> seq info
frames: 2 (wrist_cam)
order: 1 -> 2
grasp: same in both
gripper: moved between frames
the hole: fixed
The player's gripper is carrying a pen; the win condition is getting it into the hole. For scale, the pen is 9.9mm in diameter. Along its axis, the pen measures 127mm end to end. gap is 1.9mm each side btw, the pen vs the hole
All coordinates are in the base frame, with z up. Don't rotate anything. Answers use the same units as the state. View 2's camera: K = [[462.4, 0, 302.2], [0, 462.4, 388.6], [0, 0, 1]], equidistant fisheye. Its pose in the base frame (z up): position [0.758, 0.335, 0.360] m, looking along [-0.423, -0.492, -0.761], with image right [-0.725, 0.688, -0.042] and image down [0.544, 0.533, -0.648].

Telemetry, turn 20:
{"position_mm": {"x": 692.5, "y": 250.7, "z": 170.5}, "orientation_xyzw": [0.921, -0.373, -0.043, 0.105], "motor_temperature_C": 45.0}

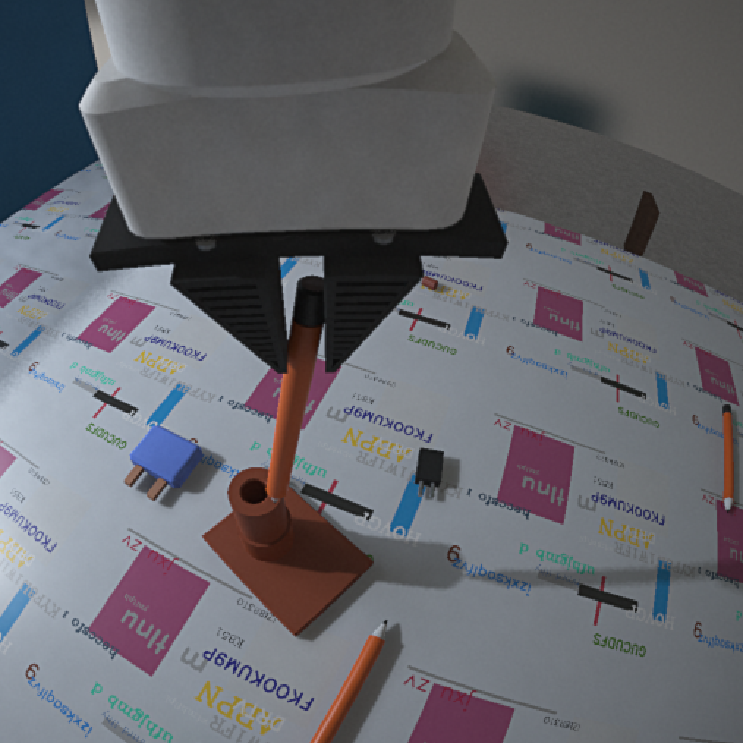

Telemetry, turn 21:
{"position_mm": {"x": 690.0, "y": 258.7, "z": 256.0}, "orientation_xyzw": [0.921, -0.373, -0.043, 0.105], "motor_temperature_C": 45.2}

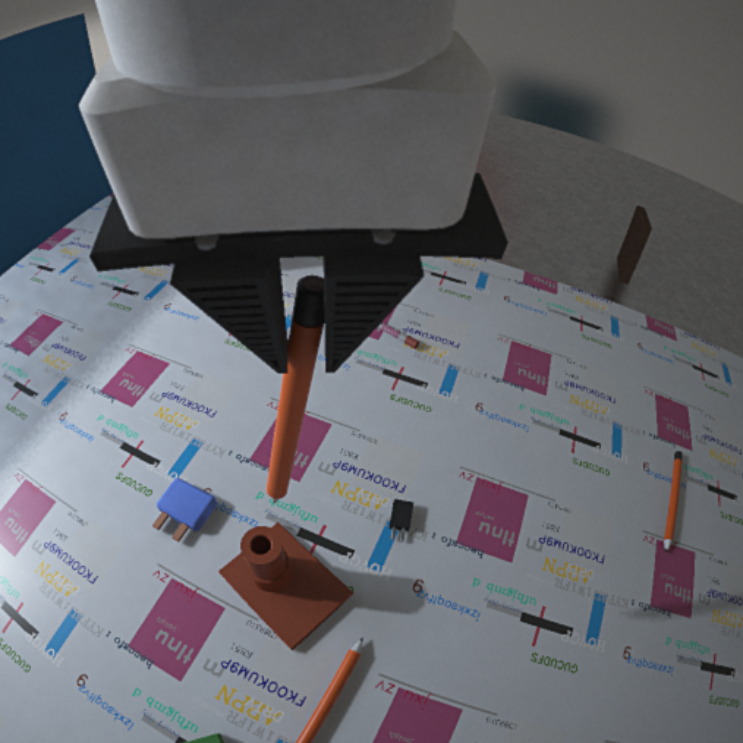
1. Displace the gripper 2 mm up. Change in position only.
{"x": 0.0, "y": 0.0, "z": 2.0}
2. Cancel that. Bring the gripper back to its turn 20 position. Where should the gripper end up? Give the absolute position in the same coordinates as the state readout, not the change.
{"x": 692.5, "y": 250.7, "z": 170.5}
